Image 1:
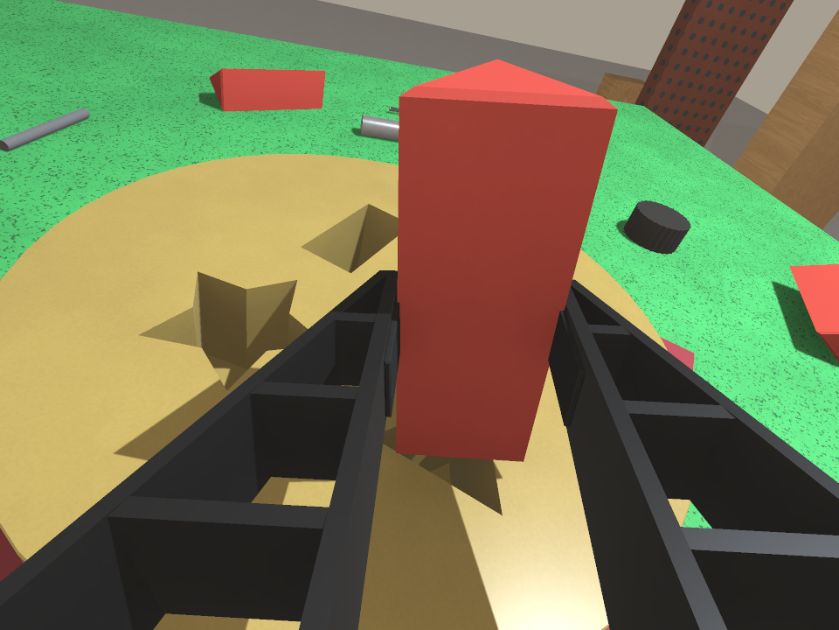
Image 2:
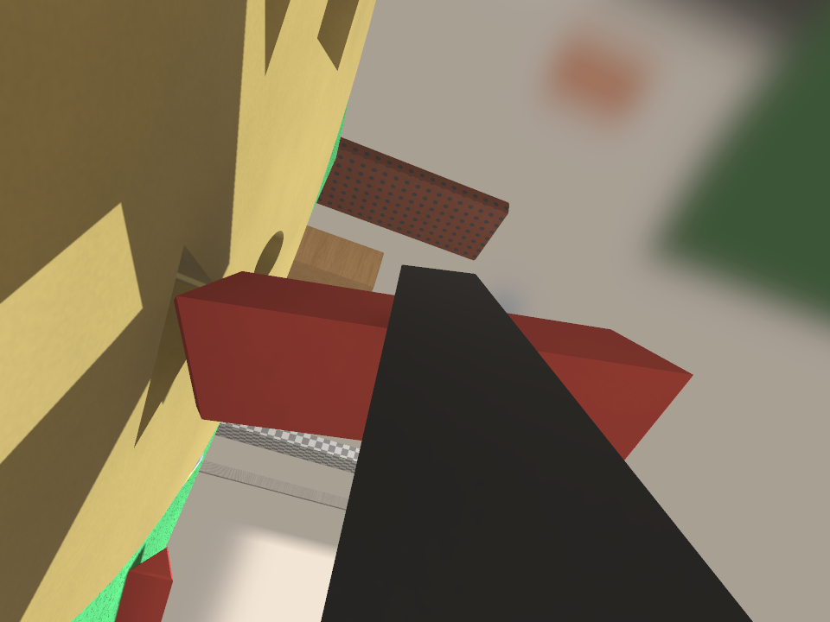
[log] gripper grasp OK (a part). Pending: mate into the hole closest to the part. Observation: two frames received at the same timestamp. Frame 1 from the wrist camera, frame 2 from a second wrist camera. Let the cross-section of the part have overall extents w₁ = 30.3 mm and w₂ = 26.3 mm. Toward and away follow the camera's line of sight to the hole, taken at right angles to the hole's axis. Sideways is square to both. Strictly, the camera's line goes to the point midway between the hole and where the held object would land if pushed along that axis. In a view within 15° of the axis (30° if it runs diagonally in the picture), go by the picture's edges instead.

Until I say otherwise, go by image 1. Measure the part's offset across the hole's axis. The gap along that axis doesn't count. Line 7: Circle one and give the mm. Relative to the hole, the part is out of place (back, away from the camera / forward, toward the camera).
Back, away from the camera, 2.8 mm

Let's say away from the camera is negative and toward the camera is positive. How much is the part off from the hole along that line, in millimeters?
-2.8 mm

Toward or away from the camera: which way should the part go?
Toward the camera

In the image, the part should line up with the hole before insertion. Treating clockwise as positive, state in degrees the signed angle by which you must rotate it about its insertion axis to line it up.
+24°

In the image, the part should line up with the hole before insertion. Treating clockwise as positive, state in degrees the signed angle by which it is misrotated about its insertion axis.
-24°

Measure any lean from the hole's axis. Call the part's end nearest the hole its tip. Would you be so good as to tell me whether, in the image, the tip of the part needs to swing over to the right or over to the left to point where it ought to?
It needs to swing 11° over to the left.

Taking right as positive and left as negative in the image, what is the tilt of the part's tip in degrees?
11°
